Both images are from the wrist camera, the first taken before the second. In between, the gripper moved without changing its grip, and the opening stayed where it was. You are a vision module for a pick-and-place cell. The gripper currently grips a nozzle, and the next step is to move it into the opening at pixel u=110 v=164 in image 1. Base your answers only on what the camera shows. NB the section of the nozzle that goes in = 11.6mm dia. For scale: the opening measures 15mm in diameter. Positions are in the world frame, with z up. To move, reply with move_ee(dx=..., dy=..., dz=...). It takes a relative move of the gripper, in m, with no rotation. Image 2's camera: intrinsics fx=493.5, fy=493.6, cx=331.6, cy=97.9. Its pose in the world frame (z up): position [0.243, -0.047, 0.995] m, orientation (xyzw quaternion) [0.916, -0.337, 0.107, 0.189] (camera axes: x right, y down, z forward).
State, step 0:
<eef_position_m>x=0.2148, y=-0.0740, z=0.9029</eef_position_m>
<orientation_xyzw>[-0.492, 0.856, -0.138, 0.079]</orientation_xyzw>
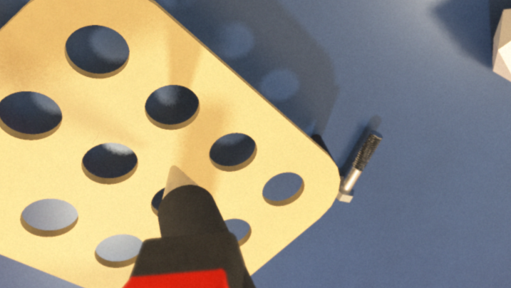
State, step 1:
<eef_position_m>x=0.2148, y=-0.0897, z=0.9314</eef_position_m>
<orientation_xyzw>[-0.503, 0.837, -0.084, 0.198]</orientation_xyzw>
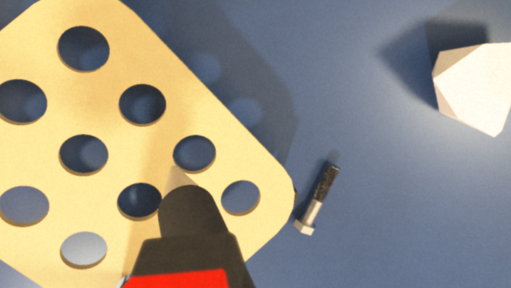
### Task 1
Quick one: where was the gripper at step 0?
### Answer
x=0.2148, y=-0.0740, z=0.9029
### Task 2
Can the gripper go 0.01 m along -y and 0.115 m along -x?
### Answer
move_ee(dx=-0.1150, dy=-0.0100, dz=0.0000)
